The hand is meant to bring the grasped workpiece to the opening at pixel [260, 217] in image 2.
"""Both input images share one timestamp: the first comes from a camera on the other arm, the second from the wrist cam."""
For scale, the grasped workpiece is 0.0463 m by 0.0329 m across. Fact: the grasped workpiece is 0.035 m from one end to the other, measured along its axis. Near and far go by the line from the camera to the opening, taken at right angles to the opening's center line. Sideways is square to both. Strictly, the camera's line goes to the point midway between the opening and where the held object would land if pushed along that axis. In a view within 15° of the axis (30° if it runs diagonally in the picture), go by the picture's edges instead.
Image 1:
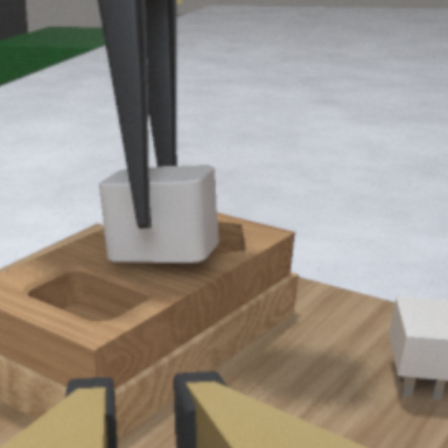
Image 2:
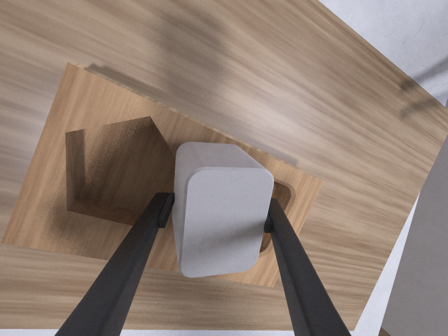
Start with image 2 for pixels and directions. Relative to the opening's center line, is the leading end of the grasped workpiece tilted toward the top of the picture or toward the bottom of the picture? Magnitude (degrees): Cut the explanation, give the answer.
8° up
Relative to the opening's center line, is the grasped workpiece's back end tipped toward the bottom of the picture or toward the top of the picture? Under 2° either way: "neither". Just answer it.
down
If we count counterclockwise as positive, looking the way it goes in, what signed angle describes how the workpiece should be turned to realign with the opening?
-20°
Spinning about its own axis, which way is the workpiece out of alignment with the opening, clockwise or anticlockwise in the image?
It's out anticlockwise.
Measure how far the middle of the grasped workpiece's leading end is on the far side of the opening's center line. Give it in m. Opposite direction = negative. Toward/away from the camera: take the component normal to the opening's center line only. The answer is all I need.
-0.043
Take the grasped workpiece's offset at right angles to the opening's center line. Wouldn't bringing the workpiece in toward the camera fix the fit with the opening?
No
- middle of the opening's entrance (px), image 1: (86, 291)
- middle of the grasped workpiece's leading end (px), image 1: (163, 251)
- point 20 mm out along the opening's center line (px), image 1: (84, 248)
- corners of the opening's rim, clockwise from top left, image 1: (20, 290), (74, 265), (154, 293), (101, 322)
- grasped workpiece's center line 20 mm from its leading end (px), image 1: (159, 208)
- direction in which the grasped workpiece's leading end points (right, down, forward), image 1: [0.12, 0.90, 0.41]
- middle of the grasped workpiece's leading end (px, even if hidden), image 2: (206, 186)
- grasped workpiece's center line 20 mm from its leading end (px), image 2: (216, 206)
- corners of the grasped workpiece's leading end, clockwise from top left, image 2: (178, 142), (241, 146), (229, 223), (173, 226)
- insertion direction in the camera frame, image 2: [-0.35, -0.23, 0.91]
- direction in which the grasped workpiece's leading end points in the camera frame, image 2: [-0.27, -0.35, 0.90]
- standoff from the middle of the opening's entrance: 0.006 m
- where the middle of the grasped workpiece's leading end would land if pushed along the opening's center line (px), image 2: (203, 183)
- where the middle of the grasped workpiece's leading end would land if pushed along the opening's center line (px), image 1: (163, 264)
